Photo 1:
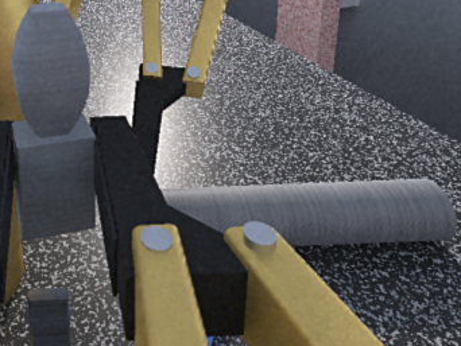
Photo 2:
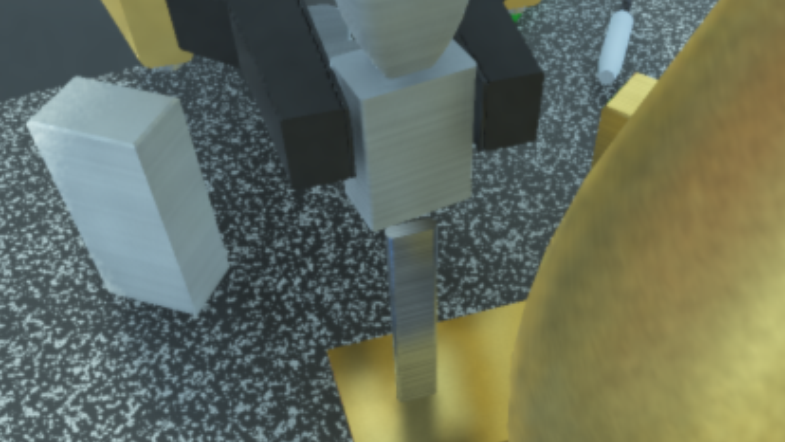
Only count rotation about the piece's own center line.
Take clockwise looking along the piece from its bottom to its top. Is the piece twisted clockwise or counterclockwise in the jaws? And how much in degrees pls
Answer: clockwise, 10 degrees
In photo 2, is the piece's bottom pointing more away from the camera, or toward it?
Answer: away
